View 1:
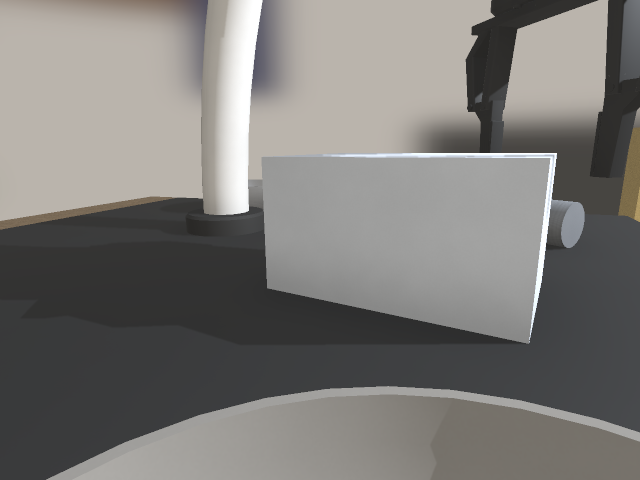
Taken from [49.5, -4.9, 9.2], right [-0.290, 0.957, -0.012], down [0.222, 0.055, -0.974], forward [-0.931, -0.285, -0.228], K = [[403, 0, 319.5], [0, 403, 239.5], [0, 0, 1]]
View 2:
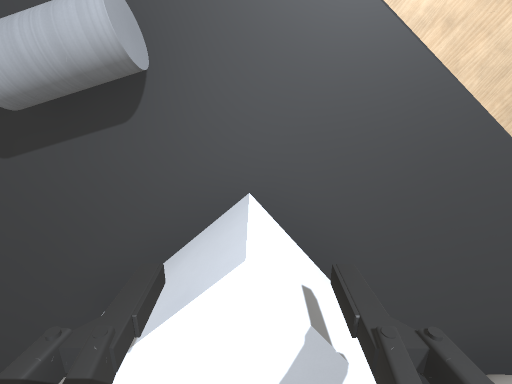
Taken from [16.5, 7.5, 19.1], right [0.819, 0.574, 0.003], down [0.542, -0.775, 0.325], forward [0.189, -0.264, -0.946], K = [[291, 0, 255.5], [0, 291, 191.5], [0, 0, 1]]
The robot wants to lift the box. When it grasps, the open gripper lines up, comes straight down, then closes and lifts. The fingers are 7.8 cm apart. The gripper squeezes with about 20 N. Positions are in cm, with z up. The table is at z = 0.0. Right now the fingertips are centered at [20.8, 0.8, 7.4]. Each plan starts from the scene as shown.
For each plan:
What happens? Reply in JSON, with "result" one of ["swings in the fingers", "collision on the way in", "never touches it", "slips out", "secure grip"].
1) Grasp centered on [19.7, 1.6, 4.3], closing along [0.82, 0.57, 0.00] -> {"result": "slips out"}
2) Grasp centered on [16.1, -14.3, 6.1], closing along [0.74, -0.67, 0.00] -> {"result": "never touches it"}
